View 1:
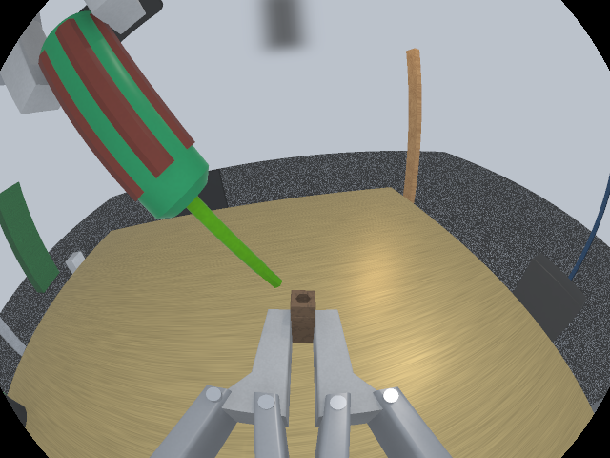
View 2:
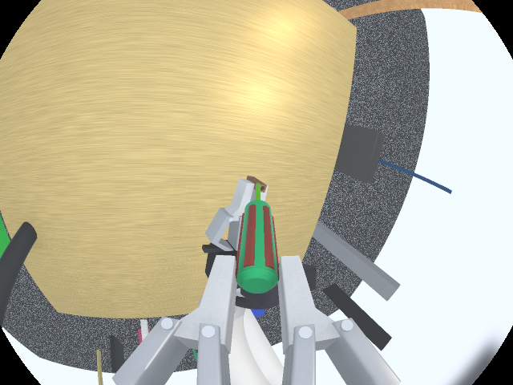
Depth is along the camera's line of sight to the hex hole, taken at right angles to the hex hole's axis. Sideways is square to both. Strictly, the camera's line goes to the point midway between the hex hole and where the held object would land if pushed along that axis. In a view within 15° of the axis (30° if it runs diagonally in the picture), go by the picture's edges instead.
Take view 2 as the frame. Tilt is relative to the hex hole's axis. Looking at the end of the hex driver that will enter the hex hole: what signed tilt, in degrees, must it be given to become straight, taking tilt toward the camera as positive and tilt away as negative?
24.6°
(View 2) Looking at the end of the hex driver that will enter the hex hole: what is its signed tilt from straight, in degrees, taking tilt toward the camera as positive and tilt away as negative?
-24.6°
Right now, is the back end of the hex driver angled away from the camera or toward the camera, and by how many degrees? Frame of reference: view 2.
Toward the camera, 24.6 degrees
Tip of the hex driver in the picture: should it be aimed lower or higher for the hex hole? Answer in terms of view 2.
lower
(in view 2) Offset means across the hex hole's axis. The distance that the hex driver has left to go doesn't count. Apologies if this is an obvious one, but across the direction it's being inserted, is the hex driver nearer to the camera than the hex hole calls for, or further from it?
nearer
